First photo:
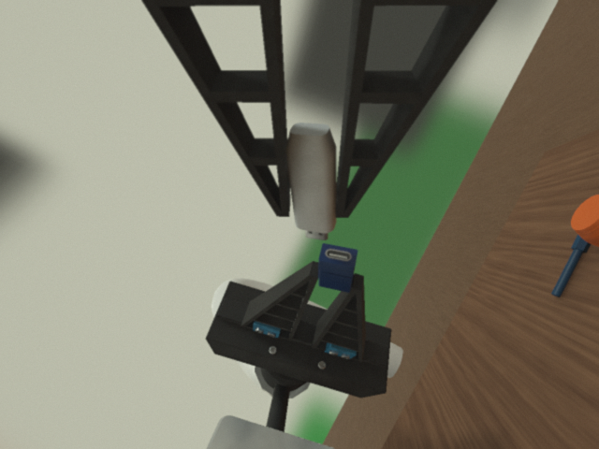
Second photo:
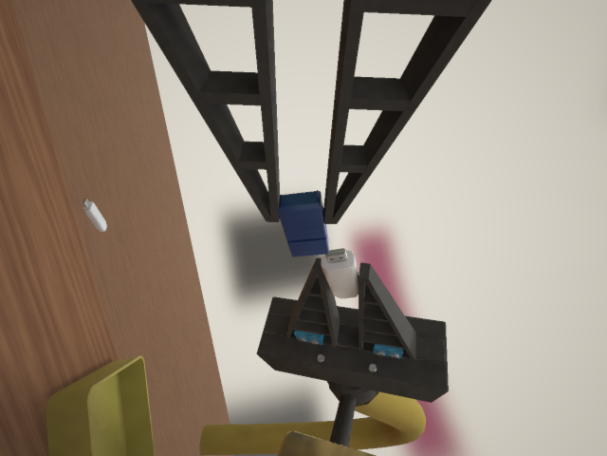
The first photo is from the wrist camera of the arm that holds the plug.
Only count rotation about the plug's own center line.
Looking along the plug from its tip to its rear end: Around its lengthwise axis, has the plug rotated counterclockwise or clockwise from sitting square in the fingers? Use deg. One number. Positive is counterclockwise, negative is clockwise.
14
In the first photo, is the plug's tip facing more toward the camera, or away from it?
Away
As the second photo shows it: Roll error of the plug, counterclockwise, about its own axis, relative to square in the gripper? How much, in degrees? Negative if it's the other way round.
14
